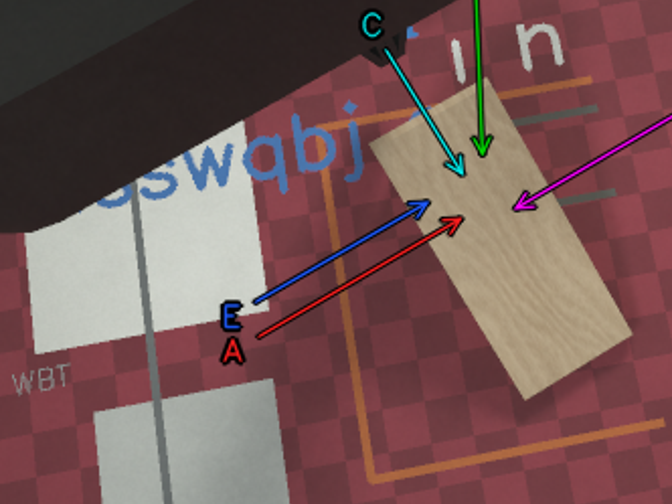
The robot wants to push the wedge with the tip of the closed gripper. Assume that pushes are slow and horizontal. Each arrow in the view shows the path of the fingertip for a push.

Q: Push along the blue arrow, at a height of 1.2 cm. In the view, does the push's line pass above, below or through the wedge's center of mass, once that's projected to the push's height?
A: Above it

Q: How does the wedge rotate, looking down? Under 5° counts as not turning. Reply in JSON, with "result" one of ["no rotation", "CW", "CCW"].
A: {"result": "CW"}
